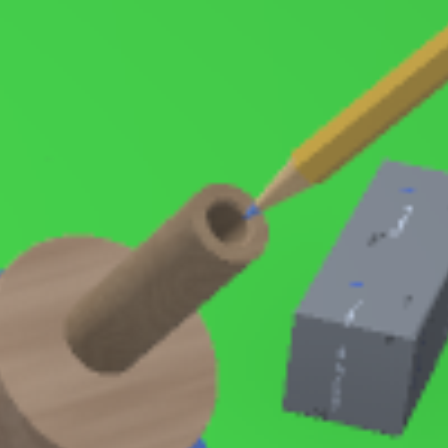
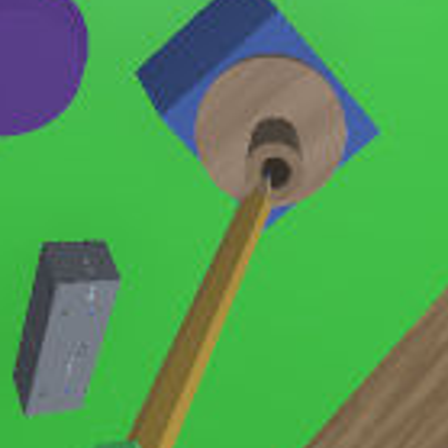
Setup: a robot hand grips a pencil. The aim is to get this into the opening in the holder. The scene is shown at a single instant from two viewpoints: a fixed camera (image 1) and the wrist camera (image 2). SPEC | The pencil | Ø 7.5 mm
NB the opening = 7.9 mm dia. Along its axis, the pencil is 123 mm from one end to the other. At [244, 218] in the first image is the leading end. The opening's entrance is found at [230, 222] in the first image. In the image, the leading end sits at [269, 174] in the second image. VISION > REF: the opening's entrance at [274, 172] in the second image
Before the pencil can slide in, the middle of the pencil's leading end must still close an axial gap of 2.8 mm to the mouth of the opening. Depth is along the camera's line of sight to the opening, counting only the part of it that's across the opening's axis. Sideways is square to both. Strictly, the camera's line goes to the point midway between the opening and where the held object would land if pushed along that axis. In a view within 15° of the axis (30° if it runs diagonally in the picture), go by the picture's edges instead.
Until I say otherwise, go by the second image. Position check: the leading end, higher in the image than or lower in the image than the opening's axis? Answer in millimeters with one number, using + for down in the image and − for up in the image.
0.0

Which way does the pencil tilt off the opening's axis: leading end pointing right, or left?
right

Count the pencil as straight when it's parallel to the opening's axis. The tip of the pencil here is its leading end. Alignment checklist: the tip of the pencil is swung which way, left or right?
right

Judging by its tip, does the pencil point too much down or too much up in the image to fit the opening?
up

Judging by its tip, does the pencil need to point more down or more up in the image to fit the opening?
down
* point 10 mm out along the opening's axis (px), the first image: [258, 197]
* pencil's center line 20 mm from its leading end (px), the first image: [325, 153]
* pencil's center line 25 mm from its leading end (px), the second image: [246, 225]
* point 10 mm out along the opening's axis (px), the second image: [274, 180]
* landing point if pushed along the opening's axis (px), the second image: [269, 172]
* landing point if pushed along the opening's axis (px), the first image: [236, 225]
